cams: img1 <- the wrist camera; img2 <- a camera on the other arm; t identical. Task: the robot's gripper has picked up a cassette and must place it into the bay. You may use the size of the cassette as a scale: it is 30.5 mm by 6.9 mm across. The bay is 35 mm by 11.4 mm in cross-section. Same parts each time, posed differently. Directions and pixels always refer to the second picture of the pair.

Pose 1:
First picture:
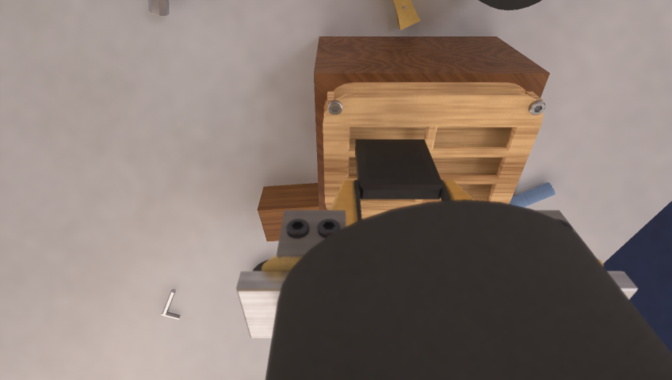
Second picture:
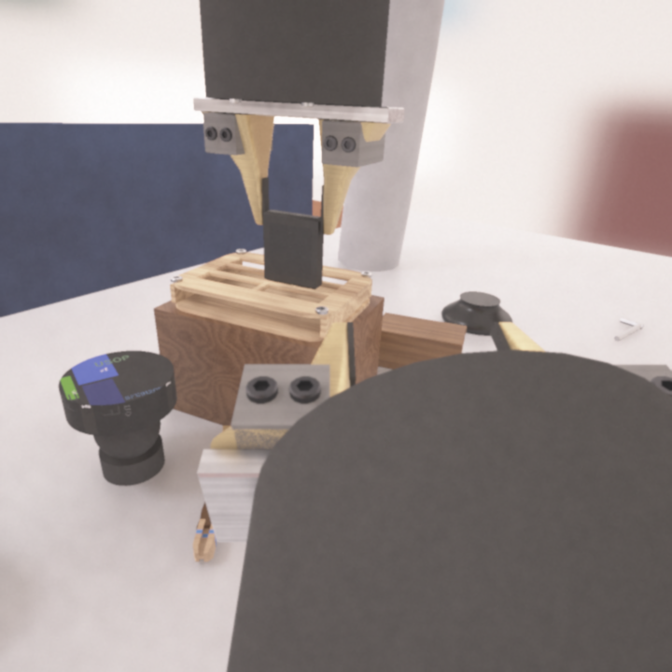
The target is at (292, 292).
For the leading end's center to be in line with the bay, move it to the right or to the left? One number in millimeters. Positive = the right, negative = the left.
0

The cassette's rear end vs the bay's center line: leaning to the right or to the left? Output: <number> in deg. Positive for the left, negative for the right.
0

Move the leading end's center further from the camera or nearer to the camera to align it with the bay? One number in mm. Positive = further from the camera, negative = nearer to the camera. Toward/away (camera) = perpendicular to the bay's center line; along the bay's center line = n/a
0

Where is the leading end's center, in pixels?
(292, 283)

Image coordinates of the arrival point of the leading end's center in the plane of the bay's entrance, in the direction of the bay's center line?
(292, 292)

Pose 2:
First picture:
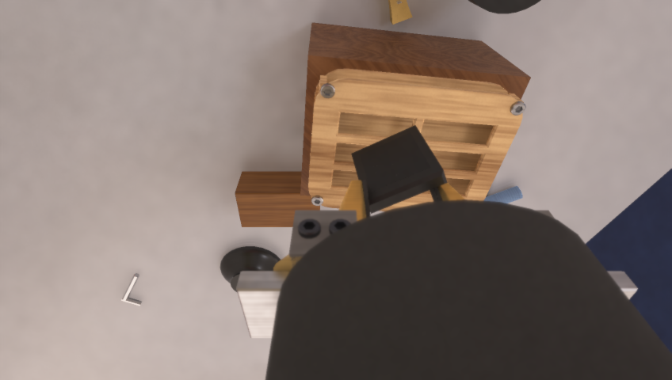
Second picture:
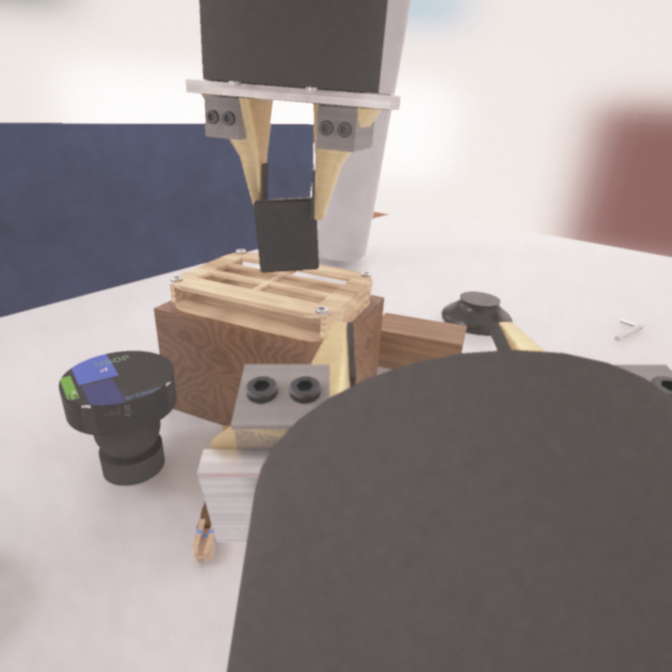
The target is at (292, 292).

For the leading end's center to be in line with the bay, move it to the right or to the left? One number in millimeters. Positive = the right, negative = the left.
2

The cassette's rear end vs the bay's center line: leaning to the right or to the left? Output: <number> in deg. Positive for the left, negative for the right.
4

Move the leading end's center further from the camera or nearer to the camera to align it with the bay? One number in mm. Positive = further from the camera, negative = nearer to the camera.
-3

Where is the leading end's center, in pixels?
(289, 270)

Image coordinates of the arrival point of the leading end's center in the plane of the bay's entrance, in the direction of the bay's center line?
(289, 290)

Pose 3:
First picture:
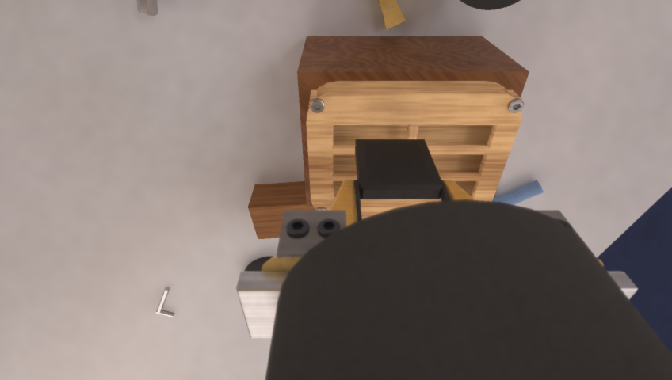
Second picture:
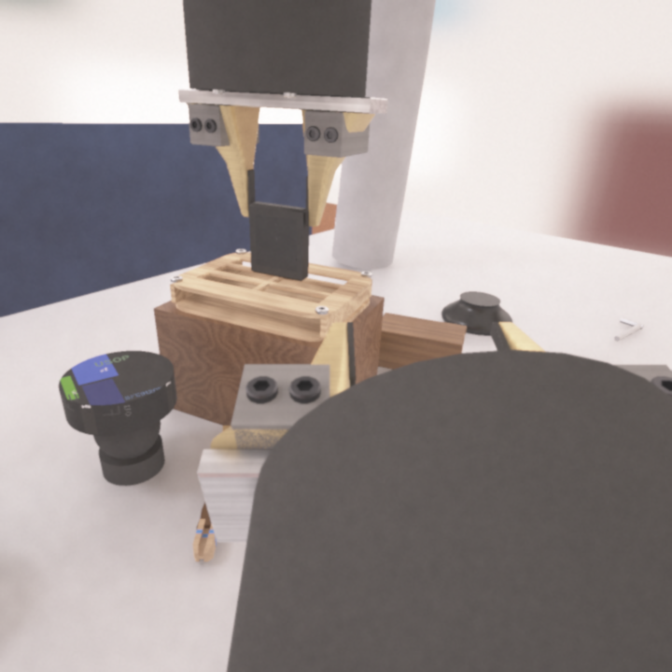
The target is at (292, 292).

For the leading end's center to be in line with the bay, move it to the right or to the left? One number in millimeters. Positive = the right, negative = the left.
7

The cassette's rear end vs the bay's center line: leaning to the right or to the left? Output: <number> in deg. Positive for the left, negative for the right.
0

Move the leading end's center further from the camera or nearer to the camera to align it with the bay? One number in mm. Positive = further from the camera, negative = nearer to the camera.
-3

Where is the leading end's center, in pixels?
(279, 275)

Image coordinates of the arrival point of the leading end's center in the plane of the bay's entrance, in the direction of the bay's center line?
(279, 290)

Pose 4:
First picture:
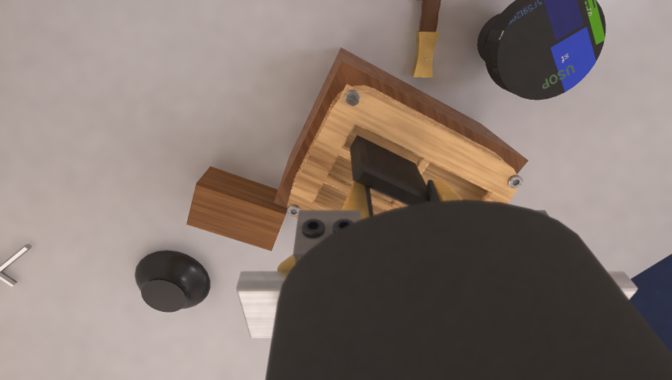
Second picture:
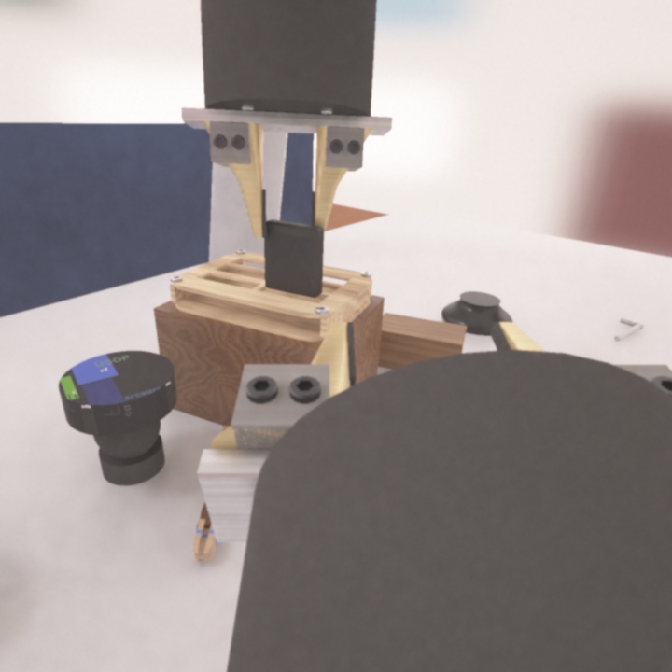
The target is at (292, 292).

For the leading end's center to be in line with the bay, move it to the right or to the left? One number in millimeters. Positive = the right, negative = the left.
0

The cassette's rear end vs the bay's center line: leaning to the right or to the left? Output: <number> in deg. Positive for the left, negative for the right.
0

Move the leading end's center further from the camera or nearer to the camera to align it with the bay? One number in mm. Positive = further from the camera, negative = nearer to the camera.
-1

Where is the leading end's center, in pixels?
(293, 292)

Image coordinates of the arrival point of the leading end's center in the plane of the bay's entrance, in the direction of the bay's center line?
(293, 292)
